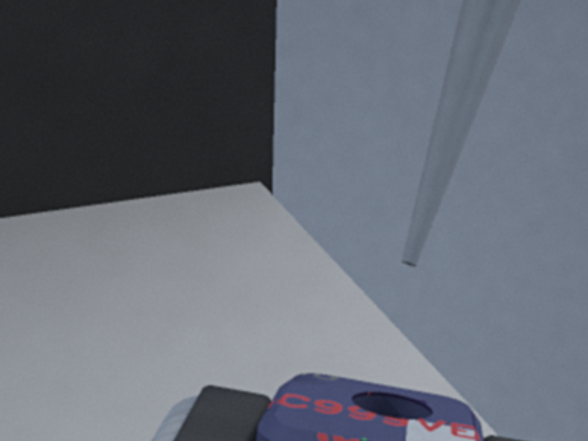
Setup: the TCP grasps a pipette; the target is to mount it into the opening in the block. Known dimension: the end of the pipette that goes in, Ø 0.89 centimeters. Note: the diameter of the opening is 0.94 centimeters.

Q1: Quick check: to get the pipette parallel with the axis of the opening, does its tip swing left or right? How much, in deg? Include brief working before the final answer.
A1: Tip at (408, 263)
20 mm back along its center line: (465, 82)
If it were straight, that would be at (441, 76)
The difference has a component of 24.3 px right
At about 9.37 px/mm, that's 24.3 / 9.37 = 2.6 mm
Its tail end leans asin(2.6 / 20) = 7° that way, so its tip points left
Final answer: Right, 7 degrees
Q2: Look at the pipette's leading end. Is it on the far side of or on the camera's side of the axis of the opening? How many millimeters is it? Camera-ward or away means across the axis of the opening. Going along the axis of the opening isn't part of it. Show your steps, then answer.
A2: Tip at (408, 263), opening at (392, 405)
Gap along the axis ≈ 14.9 mm
Pushed straight in, it lands at (387, 387)
Its miss has a component of 16.1 px away from the camera
Scale that way ≈ 2.42 px/mm
Offset = 16.1 / 2.42 = 6.7 mm
Final answer: Far side, 6.7 mm
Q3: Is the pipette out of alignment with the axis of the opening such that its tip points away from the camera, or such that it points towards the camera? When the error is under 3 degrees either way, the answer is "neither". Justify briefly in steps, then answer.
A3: If it were straight, the pipette would be seen about 81° from end-on
It's seen about 80° from end-on
Its tail end leans 81 - 80 = 1° towards the camera, so its tip points away from the camera
Final answer: neither
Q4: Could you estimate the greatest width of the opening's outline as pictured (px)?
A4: 82 px
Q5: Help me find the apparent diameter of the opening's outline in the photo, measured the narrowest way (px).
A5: 24 px
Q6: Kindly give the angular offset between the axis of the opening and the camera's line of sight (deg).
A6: 73 degrees
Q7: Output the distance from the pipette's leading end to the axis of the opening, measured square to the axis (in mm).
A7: 6.7 mm
